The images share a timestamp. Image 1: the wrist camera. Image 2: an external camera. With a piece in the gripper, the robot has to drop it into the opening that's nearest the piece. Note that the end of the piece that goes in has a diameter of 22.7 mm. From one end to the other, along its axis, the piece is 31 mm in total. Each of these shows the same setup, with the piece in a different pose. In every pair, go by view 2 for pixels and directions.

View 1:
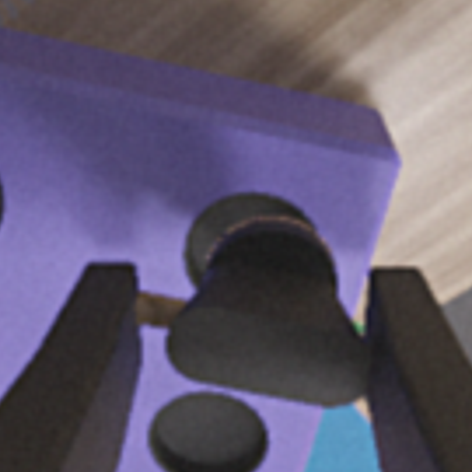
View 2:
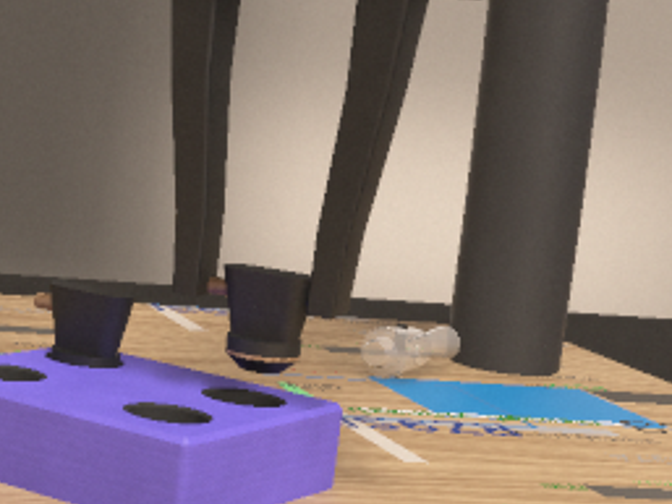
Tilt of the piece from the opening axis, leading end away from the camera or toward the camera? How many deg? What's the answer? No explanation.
Toward, 0.2 degrees
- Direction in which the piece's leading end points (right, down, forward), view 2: [-0.08, 0.99, 0.14]

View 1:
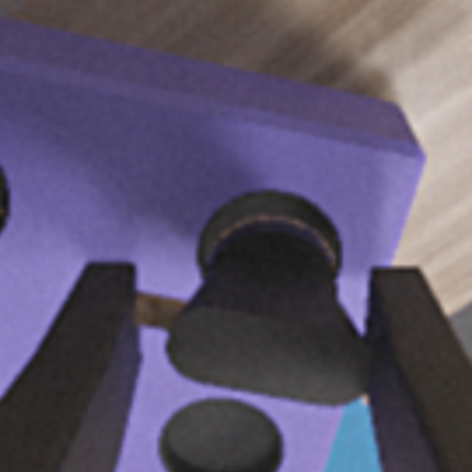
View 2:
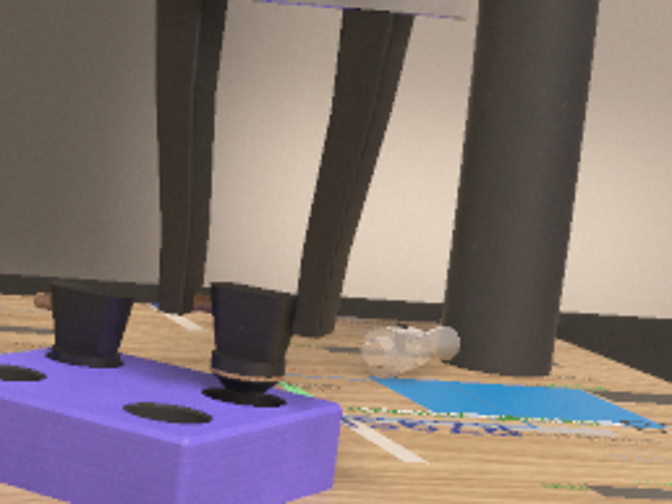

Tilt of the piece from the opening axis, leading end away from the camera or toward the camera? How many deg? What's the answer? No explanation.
0.0 degrees
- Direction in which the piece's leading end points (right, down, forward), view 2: [-0.09, 0.99, 0.15]

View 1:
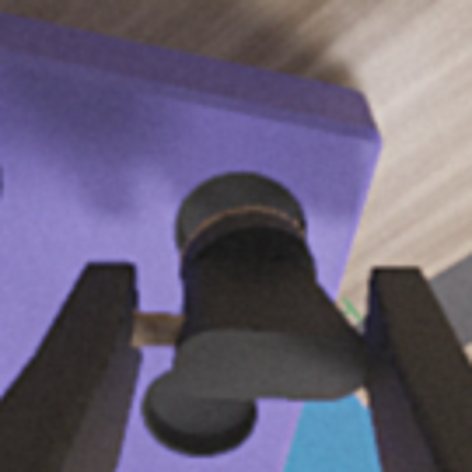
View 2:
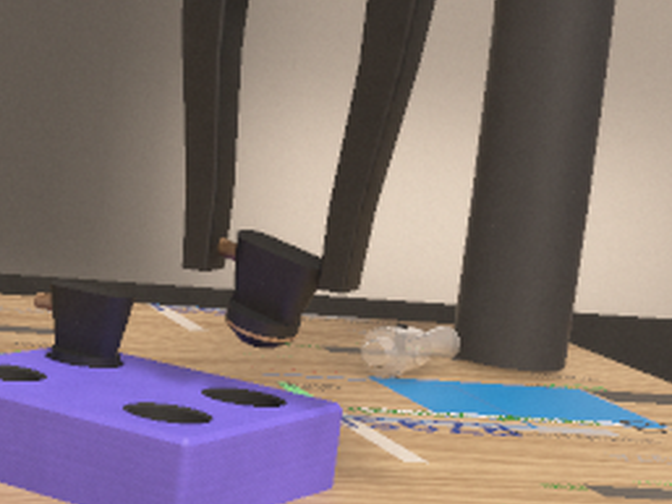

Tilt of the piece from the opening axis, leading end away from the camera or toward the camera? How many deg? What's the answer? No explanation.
Away, 11.9 degrees
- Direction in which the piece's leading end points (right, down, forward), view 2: [-0.18, 0.91, 0.37]
